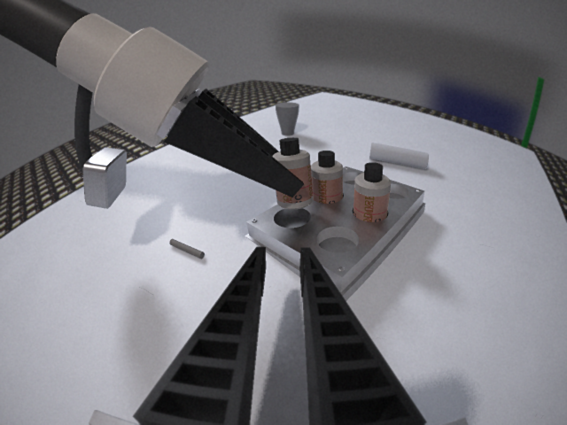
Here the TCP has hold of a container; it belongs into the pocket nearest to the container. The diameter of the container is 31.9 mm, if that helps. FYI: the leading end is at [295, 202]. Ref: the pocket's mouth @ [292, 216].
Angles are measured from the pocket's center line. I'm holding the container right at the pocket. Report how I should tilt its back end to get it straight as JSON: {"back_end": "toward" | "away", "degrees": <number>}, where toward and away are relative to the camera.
{"back_end": "toward", "degrees": 7}
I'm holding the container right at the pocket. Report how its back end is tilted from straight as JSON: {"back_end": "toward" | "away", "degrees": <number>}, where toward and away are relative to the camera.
{"back_end": "away", "degrees": 7}
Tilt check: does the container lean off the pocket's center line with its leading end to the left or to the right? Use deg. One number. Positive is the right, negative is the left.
+1
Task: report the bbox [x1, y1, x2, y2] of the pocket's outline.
[273, 207, 310, 227]
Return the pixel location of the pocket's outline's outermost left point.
[273, 218]
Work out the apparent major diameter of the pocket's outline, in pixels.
37 px
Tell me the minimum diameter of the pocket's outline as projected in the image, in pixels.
21 px
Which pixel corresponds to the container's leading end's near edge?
[296, 209]
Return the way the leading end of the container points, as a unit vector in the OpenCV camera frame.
[0.11, 0.90, 0.43]
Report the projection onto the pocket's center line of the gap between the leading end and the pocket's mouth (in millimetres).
13.4 mm
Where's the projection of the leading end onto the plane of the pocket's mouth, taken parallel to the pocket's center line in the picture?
[296, 215]
